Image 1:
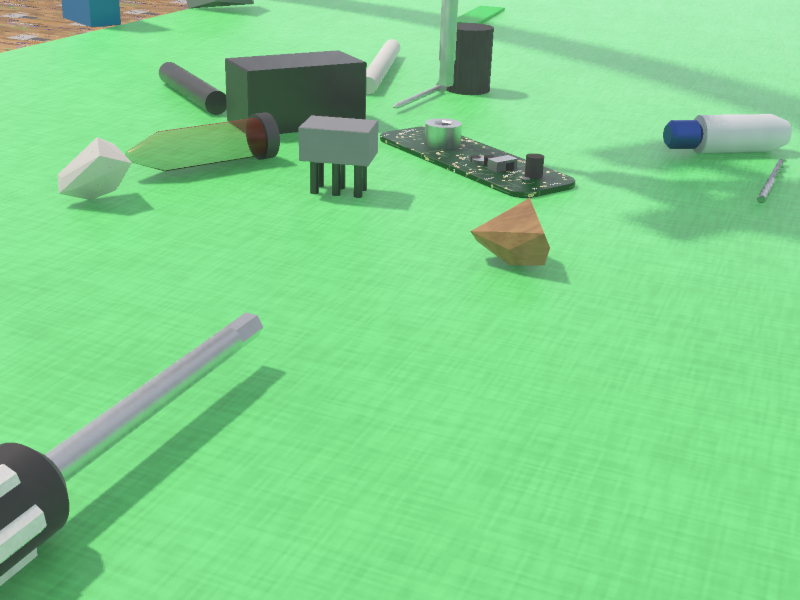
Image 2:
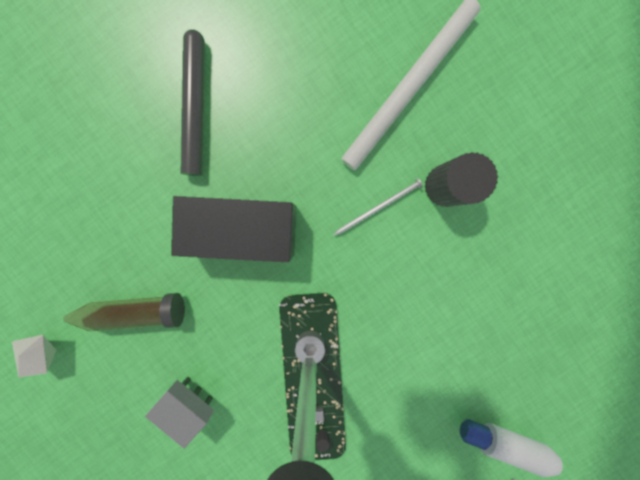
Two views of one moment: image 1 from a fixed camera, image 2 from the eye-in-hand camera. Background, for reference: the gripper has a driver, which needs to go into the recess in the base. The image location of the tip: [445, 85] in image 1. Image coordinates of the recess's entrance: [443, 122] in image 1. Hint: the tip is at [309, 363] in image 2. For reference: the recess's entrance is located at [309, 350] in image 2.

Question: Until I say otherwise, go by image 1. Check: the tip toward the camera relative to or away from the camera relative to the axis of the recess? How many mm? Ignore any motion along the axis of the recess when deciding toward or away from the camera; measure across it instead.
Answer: 0 mm
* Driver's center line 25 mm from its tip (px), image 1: [448, 21]
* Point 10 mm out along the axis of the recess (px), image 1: [444, 98]
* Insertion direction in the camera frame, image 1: [-0.03, 0.91, 0.41]
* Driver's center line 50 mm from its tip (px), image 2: [305, 428]
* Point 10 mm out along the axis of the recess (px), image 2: [309, 358]
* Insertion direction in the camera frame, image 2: [0.00, -0.06, 1.00]
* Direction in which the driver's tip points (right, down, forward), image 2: [0.00, -0.06, 1.00]
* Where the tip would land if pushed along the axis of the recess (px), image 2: [310, 350]
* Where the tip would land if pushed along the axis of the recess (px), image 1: [443, 122]

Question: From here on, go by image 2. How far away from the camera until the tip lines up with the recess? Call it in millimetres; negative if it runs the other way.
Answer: 0
